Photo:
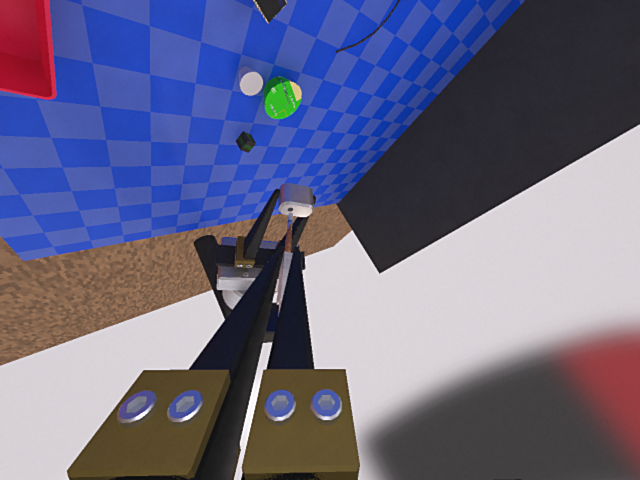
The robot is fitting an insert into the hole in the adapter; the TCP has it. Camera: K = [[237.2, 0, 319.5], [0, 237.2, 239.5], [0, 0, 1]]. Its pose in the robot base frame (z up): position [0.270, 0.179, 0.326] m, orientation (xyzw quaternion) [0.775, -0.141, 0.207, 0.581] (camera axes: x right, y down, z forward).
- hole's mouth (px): [290, 209]
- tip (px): [290, 214]
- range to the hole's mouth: 15.9 cm
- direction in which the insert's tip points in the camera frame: [-0.01, -0.83, 0.56]
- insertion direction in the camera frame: [-0.08, -0.90, 0.42]
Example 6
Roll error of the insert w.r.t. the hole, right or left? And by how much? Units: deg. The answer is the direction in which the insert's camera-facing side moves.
Unclear from this view: somewhere between 41 deg left and 26 deg right. A closer look or another angle would help.
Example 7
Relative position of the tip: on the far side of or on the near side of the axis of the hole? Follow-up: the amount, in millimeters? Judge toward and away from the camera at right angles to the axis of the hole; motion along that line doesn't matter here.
near side, 0.1 mm
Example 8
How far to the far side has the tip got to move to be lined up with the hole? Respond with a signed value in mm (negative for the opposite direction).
0.1
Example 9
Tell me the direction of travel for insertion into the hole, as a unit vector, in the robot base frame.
[0.41, -0.15, -0.90]
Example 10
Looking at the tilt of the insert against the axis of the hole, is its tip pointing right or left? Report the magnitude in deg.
right, 5 deg
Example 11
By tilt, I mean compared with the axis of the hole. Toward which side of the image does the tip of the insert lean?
Right
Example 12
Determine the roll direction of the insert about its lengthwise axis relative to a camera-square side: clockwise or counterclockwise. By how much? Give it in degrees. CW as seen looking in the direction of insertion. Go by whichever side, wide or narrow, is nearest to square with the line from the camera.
Hard to tell from this view: probably between 22 deg clockwise and 45 deg counterclockwise. A closer look or another angle would help.
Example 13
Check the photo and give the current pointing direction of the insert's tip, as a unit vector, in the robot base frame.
[0.46, -0.30, -0.84]
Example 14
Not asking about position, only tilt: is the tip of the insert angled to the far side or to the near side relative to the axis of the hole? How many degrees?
far side, 8 deg
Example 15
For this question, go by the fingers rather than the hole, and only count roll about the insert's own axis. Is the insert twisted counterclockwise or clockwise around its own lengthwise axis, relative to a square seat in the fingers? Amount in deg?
Can't tell exactly from this view: probably between 27 deg clockwise and 40 deg counterclockwise. A closer look or another angle would help.
